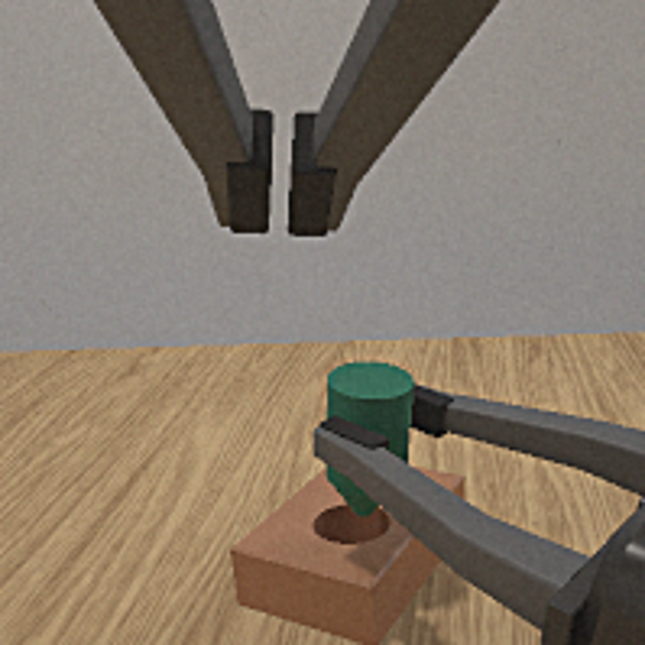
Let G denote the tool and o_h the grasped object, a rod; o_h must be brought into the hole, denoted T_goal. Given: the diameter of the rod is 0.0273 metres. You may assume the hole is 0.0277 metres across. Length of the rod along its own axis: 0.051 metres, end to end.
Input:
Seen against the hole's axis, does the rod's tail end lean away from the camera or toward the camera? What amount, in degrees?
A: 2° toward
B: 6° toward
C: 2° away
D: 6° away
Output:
B

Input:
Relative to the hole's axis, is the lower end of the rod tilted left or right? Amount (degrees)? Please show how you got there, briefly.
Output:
Lower end at [363, 512]
50 mm back along its center line: [370, 383]
If it were straight, that would be at [354, 378]
The difference has a component of 15.3 px right
At about 3.14 px/mm, that's 15.3 / 3.14 = 4.9 mm
Its tail end leans asin(4.9 / 50) = 6° that way, so its lower end points left
So: 6° left

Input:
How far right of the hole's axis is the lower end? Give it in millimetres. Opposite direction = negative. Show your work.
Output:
Lower end at [363, 512], hole at [351, 523]
Gap along the axis ≈ 6.0 mm
Pushed straight in, it lands at [364, 527]
Its miss has a component of 12.4 px right
Scale that way ≈ 2.85 px/mm
Offset = 12.4 / 2.85 = 4.4 mm
So: 4.4

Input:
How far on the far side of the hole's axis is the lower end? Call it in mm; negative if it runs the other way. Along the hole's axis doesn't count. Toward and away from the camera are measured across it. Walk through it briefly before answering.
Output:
Lower end at [363, 512], hole at [351, 523]
Gap along the axis ≈ 6.0 mm
Pushed straight in, it lands at [364, 527]
Its miss has a component of 5.4 px toward the camera
Scale that way ≈ 1.48 px/mm
Offset = 5.4 / 1.48 = 3.6 mm
So: -3.6

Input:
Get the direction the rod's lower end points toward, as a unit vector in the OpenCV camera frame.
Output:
[0.01, 0.88, 0.47]

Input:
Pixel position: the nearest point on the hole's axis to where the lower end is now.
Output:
[350, 508]
